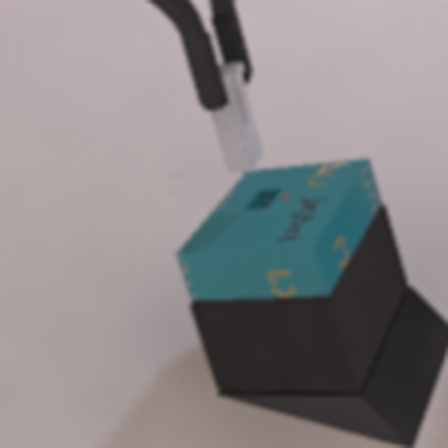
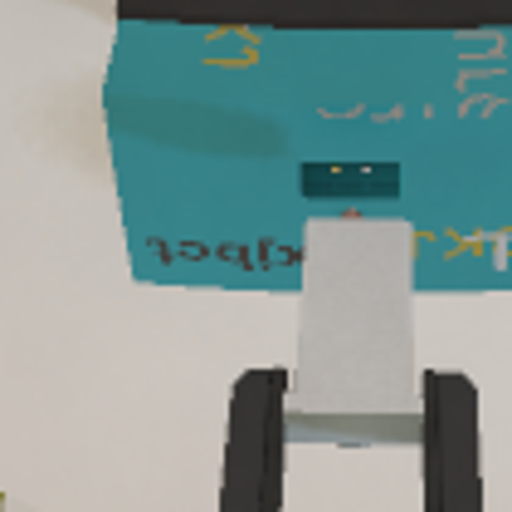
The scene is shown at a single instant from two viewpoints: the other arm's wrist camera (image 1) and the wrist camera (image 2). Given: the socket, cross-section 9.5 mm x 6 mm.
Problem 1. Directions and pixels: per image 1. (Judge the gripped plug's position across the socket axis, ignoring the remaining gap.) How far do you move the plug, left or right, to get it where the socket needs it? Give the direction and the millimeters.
1 mm right

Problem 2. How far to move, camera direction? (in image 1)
2 mm toward the camera.
